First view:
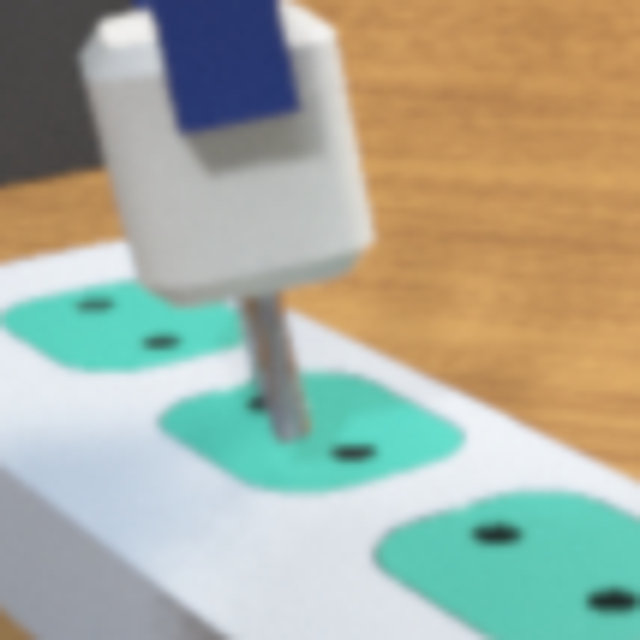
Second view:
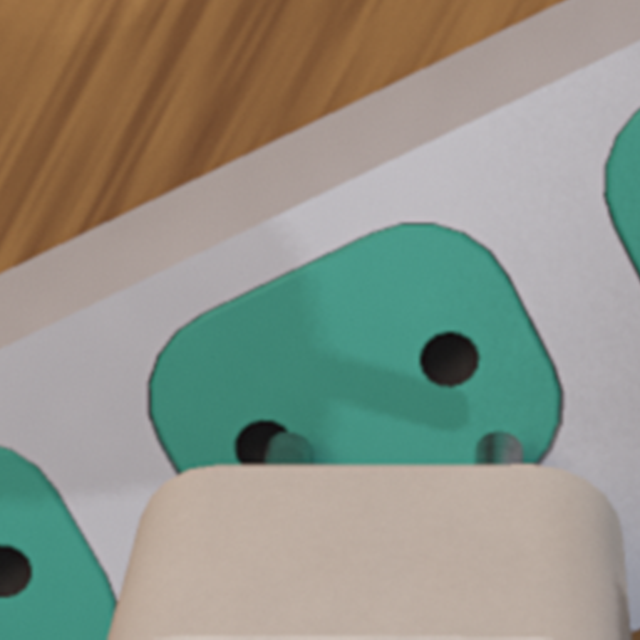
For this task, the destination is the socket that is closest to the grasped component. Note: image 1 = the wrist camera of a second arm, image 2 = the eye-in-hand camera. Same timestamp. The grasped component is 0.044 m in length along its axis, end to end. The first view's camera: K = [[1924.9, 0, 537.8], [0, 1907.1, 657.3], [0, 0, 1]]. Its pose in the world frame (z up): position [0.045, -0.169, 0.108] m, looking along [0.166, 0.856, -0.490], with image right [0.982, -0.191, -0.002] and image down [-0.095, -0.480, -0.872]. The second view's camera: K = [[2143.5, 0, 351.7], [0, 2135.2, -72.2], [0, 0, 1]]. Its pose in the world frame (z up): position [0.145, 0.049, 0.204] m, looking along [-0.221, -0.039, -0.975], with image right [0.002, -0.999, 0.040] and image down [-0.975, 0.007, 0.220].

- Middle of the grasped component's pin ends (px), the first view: (283, 416)
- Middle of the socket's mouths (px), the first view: (310, 427)
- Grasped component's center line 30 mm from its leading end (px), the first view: (225, 154)
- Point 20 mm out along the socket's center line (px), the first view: (299, 262)
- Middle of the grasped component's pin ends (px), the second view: (394, 448)
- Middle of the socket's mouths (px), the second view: (356, 403)
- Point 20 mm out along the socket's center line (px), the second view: (366, 508)
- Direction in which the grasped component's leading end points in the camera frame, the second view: [0.07, -0.35, 0.93]
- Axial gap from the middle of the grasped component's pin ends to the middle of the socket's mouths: 3.0 mm
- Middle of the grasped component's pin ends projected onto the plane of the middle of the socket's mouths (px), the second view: (392, 434)
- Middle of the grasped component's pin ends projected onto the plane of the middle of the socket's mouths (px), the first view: (285, 440)

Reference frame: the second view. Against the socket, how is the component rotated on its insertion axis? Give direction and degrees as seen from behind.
Clockwise 23.6°

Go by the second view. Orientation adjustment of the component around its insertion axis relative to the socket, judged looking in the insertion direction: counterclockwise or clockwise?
counterclockwise

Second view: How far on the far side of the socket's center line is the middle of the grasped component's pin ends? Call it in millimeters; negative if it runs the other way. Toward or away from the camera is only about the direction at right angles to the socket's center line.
+3.5

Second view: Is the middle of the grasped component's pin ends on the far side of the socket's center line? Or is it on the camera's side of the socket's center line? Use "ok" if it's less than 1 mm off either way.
Far side

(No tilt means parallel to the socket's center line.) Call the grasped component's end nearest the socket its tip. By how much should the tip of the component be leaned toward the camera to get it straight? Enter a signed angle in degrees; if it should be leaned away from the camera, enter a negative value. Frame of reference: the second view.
-7.0°

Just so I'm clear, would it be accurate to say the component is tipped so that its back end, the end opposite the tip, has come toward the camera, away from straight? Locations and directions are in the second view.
No

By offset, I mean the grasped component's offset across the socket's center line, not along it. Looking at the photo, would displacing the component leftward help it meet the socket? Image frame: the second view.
Yes

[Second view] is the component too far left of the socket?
no

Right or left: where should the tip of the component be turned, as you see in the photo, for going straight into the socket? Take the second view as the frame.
left

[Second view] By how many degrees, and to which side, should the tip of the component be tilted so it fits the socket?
6.9° to the left
